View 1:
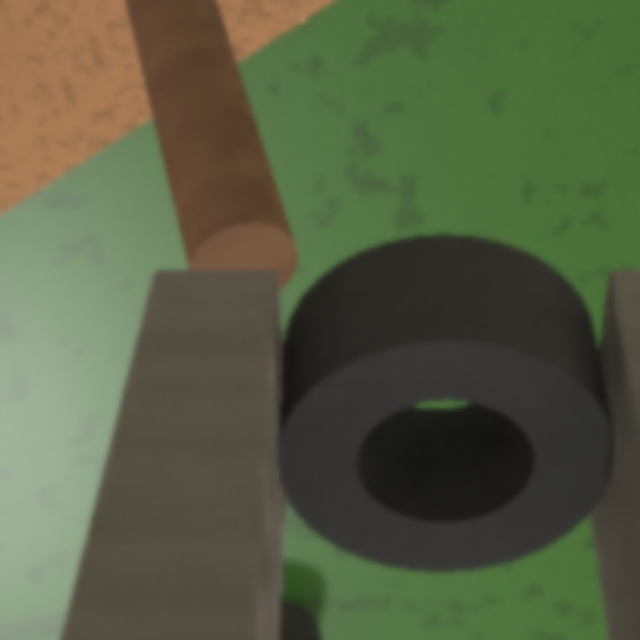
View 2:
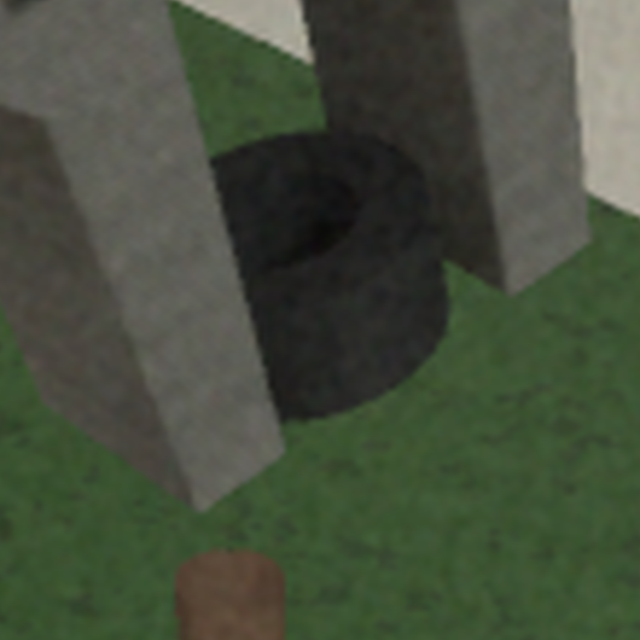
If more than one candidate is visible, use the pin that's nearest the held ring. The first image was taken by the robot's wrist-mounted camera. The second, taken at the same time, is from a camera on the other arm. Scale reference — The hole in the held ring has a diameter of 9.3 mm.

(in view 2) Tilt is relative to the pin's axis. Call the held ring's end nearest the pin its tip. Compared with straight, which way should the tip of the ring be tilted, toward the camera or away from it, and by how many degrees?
Toward the camera, 7.7°
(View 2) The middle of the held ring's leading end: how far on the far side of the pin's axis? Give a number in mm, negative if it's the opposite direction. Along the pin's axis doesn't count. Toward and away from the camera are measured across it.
7.8
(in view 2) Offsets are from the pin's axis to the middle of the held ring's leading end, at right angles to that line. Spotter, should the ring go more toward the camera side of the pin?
Yes
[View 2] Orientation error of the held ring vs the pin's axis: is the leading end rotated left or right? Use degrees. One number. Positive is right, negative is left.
11.3
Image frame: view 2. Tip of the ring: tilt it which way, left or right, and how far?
11.3° to the left
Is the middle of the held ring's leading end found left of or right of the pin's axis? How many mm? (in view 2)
right, 5.1 mm
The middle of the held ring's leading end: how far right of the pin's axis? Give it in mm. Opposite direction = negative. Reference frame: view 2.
5.1
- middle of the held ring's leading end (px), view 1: [438, 350]
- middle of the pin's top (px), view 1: [244, 265]
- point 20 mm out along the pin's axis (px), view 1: [314, 514]
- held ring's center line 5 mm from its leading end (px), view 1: [442, 416]
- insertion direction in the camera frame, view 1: [-0.24, -0.58, 0.78]
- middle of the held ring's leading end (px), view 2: [309, 331]
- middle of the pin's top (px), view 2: [229, 579]
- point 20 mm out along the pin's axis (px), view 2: [223, 292]
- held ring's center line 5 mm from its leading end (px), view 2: [293, 265]
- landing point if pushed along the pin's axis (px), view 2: [309, 509]
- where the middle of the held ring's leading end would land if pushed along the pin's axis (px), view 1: [381, 205]
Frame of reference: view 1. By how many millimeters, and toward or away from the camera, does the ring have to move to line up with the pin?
1.0 mm away from the camera.
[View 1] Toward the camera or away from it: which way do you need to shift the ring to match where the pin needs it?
Away
